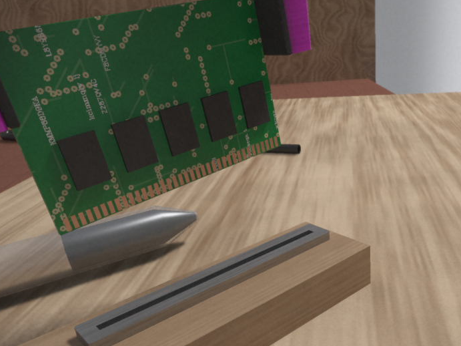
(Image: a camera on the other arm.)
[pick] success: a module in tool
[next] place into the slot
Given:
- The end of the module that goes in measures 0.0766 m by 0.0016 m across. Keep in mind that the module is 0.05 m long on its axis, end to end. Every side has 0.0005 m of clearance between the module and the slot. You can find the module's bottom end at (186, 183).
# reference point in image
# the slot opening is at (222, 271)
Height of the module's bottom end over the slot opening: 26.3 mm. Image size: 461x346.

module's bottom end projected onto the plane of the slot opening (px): (199, 257)
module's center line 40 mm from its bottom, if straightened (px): (162, 47)

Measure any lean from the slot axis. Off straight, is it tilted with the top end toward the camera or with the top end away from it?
Top toward

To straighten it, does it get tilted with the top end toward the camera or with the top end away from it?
Top away
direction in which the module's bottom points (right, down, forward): [0.13, 0.88, 0.45]

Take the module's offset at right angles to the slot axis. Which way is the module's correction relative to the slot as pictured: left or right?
Right

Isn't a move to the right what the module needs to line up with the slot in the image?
Yes
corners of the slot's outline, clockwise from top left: (98, 324), (307, 230), (312, 232), (102, 328)

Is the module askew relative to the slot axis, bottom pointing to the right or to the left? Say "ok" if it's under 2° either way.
right

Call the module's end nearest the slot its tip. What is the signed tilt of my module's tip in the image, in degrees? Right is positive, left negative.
6°
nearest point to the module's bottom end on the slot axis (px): (209, 193)

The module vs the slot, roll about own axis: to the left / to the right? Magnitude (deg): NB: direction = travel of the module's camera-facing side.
left, 1°
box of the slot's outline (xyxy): [98, 230, 312, 328]

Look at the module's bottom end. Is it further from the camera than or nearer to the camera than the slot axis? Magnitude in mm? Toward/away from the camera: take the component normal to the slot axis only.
further, 12.4 mm

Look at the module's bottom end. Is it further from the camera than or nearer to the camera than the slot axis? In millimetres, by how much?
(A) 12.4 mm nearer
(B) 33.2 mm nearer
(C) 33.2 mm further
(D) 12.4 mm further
D
